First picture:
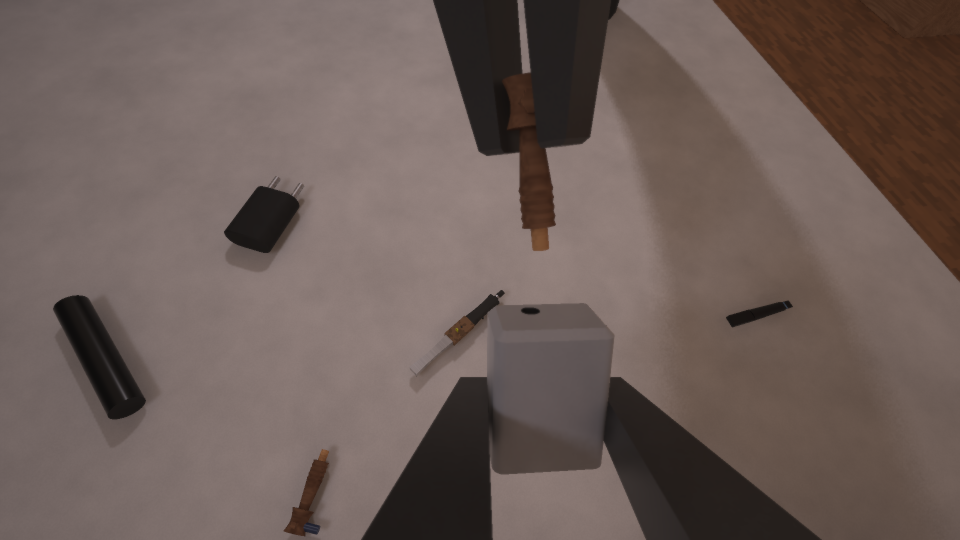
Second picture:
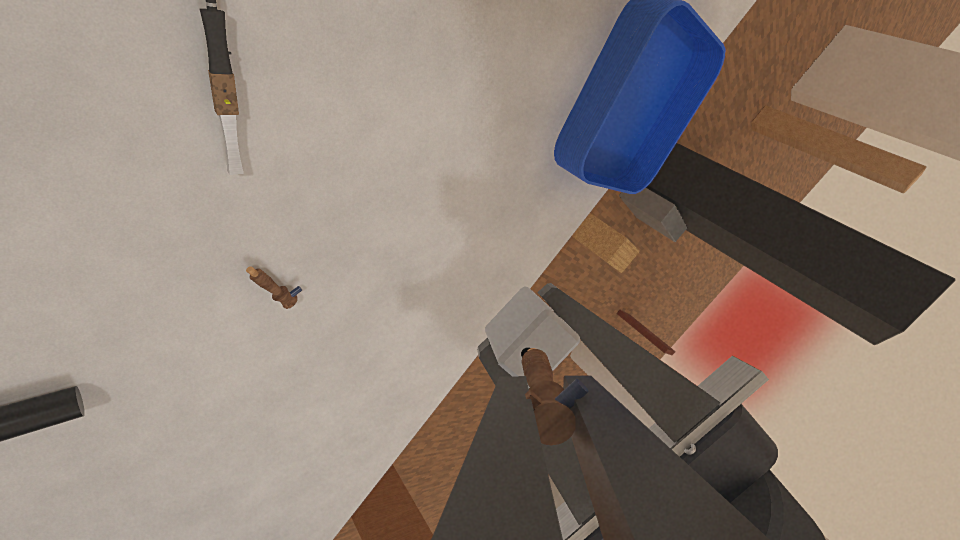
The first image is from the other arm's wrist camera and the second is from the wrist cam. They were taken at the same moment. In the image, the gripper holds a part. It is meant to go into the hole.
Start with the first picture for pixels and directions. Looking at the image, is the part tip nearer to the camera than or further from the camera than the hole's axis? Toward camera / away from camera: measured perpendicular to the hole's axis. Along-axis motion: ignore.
Further

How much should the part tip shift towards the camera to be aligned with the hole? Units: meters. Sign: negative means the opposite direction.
0.006

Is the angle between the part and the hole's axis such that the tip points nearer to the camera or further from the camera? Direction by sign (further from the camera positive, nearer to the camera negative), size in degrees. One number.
-3

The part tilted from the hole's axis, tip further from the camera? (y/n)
No

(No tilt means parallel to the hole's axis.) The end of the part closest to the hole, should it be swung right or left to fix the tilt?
It should be swung left.

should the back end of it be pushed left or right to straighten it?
right

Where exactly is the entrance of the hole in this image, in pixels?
[530, 310]

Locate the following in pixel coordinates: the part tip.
[540, 249]

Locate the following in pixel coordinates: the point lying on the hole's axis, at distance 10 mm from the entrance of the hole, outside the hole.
[532, 271]

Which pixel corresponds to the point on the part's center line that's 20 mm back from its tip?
[533, 165]

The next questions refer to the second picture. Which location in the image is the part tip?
[532, 353]

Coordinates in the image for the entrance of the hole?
[527, 353]

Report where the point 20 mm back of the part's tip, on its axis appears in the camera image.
[541, 384]

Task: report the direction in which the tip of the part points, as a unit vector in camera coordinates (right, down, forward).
[0.00, -0.23, 0.97]

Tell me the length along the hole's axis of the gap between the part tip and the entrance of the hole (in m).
0.014

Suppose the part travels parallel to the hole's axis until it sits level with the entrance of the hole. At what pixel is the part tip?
[523, 338]

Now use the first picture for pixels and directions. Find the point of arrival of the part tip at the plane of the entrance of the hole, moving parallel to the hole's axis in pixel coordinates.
[538, 302]

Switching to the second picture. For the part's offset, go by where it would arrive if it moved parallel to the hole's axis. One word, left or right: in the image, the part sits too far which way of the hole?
left

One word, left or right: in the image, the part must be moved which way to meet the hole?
right

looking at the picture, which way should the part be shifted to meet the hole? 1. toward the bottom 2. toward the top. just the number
1
